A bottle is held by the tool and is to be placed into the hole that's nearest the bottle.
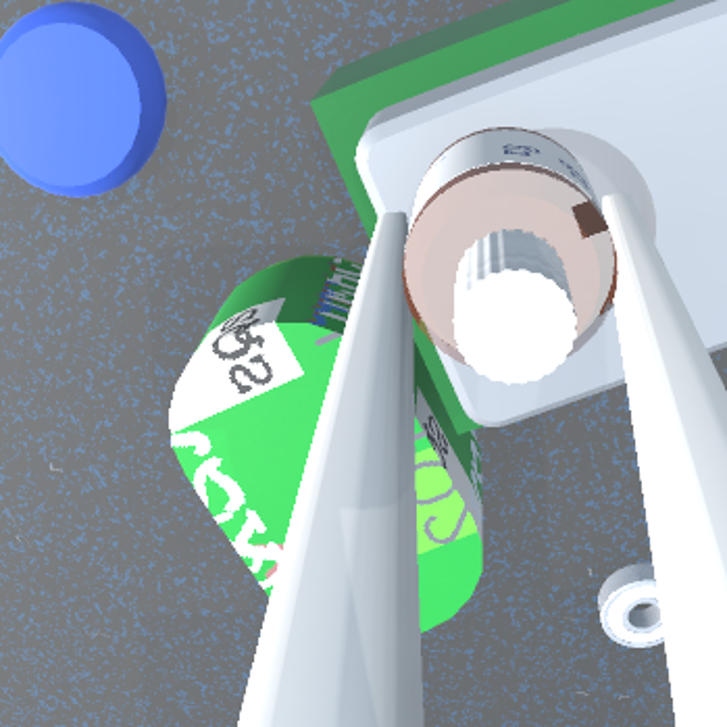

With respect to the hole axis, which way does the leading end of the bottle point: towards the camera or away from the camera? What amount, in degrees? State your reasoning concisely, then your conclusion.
If it were straight, the bottle would be seen about 17° from end-on
It's seen about 15° from end-on
Its back end leans 17 - 15 = 2° towards the camera, so its leading end points away from the camera
Answer: away, 2°
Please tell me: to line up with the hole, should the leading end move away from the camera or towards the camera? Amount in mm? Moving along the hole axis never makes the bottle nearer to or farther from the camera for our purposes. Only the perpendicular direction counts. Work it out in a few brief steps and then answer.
Leading end at [504, 211], hole at [552, 230]
Gap along the axis ≈ 0.3 mm
Pushed straight in, it lands at [504, 210]
Its miss has a component of 27.2 px towards the camera
Scale that way ≈ 7.96 px/mm
Offset = 27.2 / 7.96 = 3.4 mm
Answer: away, 3.4 mm
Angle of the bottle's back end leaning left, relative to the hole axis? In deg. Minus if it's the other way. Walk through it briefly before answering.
Leading end at [504, 211]
30 mm back along its center line: [512, 297]
If it were straight, that would be at [512, 303]
The difference has a component of 1.0 px right
At about 10.81 px/mm, that's 1.0 / 10.81 = 0.1 mm
Its back end leans asin(0.1 / 30) = 0° that way
Answer: 0
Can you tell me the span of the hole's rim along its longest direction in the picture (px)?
209 px
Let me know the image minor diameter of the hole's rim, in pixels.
198 px
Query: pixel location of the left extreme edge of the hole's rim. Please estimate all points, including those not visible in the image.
[449, 246]
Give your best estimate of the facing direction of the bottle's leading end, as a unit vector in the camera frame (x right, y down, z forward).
[-0.05, -0.36, 0.93]
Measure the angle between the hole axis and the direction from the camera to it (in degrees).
18°
